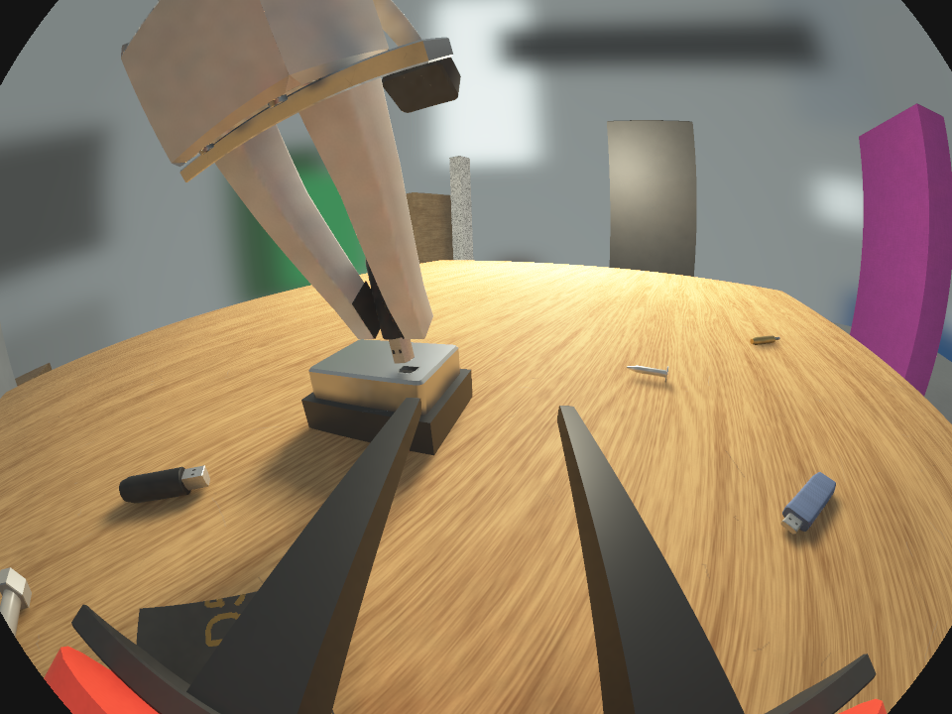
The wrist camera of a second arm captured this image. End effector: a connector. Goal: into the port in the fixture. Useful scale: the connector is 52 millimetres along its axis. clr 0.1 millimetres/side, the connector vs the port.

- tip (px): (403, 360)
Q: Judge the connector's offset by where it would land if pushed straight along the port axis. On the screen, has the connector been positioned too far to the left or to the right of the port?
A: It has been positioned too far to the left.
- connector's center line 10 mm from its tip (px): (398, 339)
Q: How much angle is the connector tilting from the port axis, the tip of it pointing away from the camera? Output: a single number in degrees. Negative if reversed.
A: -5
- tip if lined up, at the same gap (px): (406, 360)
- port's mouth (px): (407, 369)
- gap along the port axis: 4.6 mm
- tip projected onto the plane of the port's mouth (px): (404, 370)
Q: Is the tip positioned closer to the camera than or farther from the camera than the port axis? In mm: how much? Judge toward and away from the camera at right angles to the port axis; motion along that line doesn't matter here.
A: 0.1 mm closer
